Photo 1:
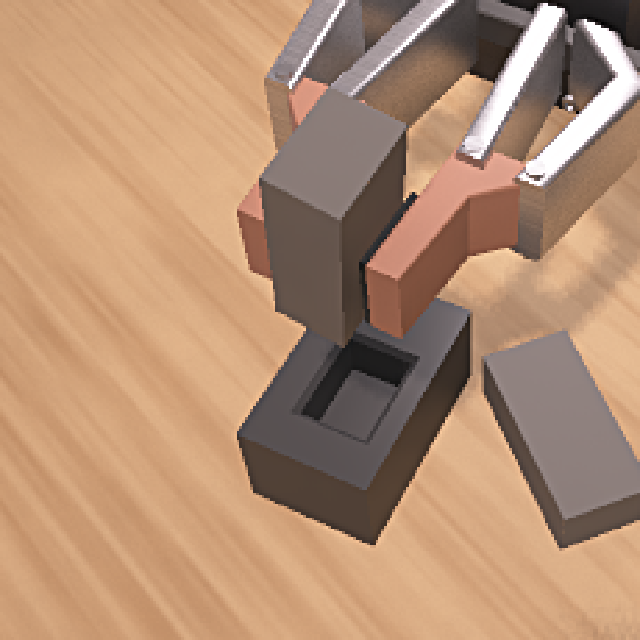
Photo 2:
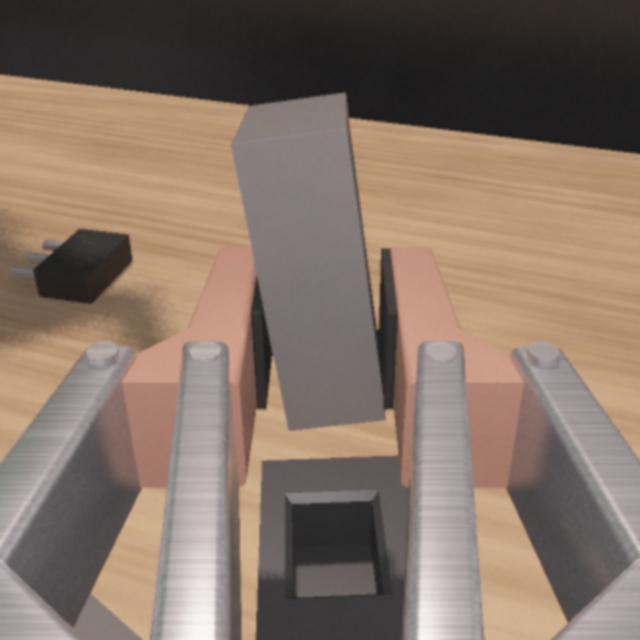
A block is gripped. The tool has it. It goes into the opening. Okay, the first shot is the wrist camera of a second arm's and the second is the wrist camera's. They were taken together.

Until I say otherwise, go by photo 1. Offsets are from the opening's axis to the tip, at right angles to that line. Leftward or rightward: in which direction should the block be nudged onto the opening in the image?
Rightward
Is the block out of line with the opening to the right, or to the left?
left
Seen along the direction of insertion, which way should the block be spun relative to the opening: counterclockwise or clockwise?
It should be spun counterclockwise.
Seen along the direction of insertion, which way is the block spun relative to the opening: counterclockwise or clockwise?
It's spun clockwise.
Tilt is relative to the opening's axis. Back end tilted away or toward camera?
toward
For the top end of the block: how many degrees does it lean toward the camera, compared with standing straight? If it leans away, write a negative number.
+9°
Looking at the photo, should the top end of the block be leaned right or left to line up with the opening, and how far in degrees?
Left, 3°
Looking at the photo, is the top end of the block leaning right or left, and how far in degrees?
Right, 3°
